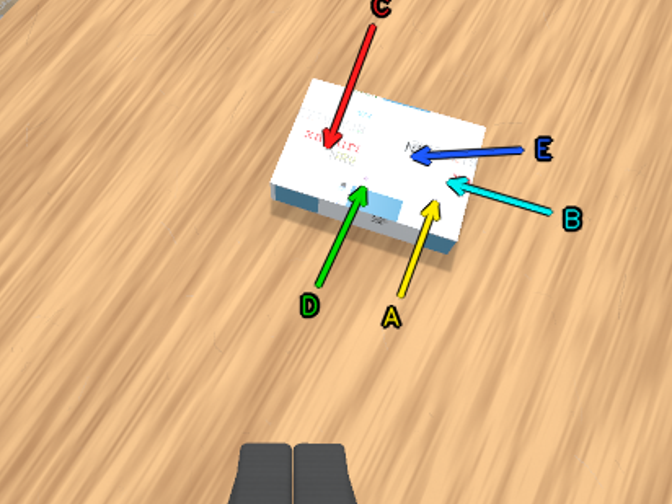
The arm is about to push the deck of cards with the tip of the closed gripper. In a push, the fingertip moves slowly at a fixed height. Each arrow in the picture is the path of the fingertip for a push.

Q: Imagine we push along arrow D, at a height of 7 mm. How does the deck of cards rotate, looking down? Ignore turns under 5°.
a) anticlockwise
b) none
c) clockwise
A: b
